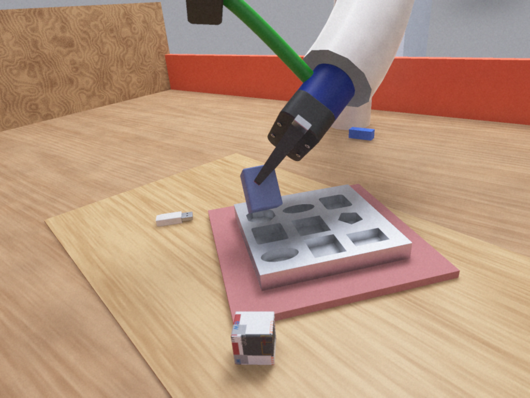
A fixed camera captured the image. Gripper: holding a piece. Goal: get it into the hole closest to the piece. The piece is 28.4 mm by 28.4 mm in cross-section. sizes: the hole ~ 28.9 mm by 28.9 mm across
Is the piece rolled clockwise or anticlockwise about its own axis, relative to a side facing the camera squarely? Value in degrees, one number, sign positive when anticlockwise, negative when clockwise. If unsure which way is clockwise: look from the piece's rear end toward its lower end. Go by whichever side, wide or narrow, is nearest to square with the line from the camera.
10
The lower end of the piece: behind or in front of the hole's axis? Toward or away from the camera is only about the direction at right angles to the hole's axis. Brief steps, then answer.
Lower end at (265, 209), hole at (269, 233)
Gap along the axis ≈ 20.8 mm
Pushed straight in, it lands at (266, 229)
Its miss has a component of 4.5 px away from the viewer
Scale that way ≈ 0.58 px/mm
Offset = 4.5 / 0.58 = 7.8 mm
So: Behind
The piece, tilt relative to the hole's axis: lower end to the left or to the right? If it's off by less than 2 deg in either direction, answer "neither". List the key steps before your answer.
Lower end at (265, 209)
30 mm back along its center line: (257, 177)
If it were straight, that would be at (262, 178)
The difference has a component of 4.9 px to the left
At about 1.13 px/mm, that's 4.9 / 1.13 = 4.3 mm
Its rear end leans asin(4.3 / 30) = 8° that way, so its lower end points to the right
So: Right
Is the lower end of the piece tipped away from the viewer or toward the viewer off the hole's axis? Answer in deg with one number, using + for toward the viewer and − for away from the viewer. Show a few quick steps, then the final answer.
If it were straight, the piece would be seen about 62° from end-on
It's seen about 94° from end-on
Its rear end leans 94 - 62 = 32° away from the viewer, so its lower end points toward the viewer
So: 32
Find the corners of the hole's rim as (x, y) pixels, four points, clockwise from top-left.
(250, 228), (280, 222), (289, 238), (257, 244)
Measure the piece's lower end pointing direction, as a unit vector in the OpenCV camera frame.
[0.22, 0.97, -0.09]
